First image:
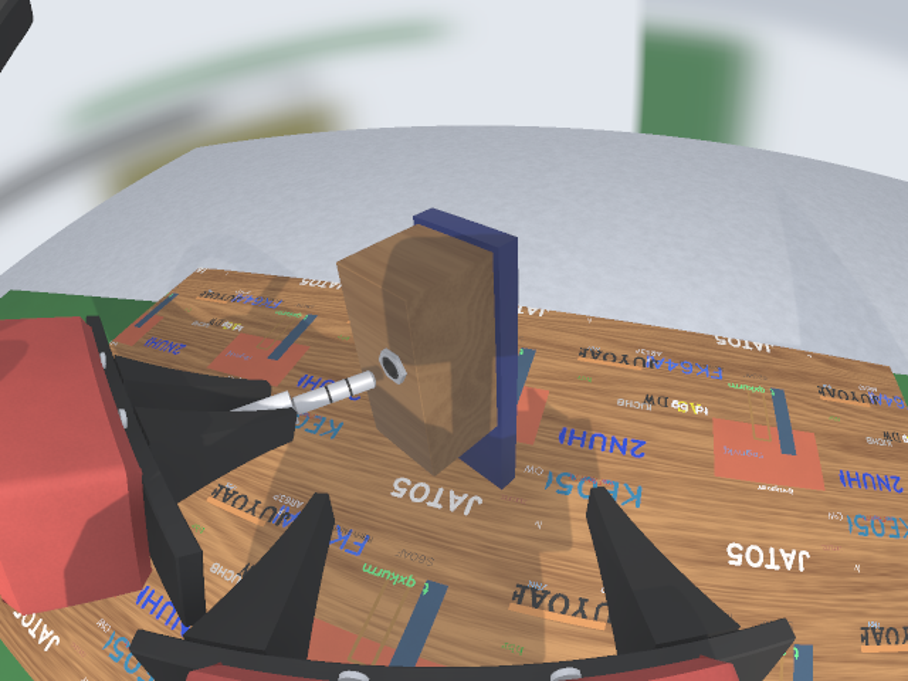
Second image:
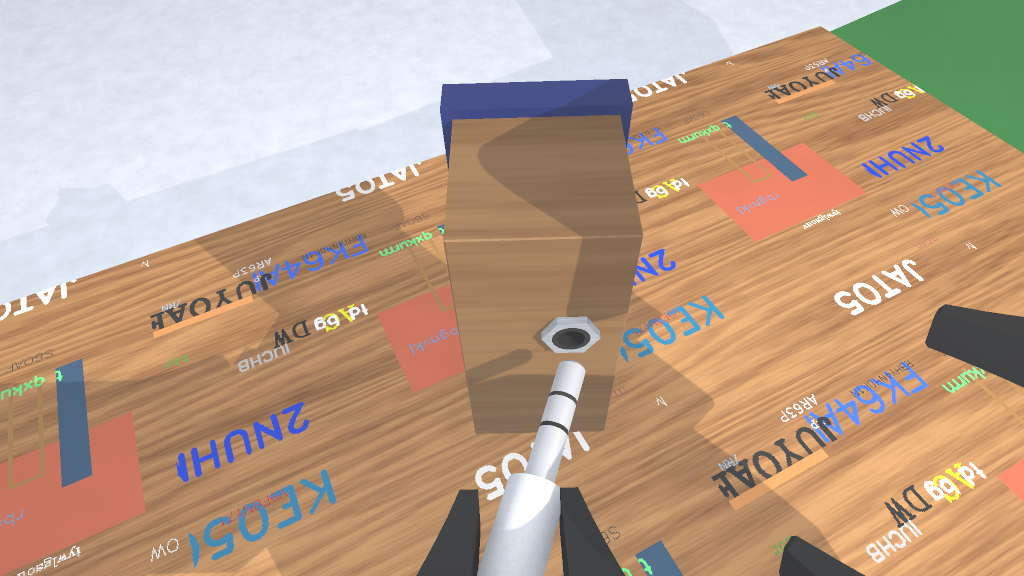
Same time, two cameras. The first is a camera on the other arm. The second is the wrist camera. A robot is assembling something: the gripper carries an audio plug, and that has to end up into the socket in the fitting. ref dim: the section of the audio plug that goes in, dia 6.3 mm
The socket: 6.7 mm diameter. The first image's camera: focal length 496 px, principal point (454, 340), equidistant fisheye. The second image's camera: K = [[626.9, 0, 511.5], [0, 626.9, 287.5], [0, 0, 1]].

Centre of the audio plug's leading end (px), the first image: (373, 378)
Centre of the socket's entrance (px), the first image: (390, 368)
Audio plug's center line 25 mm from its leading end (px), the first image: (306, 402)
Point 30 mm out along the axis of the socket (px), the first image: (321, 412)
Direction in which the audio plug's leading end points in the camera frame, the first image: [0.90, -0.32, 0.31]
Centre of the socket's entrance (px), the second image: (571, 338)
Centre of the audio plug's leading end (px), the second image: (573, 365)
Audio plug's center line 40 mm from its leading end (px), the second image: (522, 535)
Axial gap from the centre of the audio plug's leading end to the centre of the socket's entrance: 7.3 mm
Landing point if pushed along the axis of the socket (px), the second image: (570, 338)
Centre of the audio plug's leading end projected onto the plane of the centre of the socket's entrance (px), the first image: (390, 367)
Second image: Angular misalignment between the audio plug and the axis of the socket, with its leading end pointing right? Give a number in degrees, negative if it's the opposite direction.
18
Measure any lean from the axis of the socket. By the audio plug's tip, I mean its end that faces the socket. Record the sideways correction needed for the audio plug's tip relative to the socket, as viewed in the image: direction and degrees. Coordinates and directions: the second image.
Left, 18°
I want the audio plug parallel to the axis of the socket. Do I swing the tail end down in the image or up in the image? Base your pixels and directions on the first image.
Down
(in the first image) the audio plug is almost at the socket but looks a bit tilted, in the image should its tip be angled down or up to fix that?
its tip should be angled up.
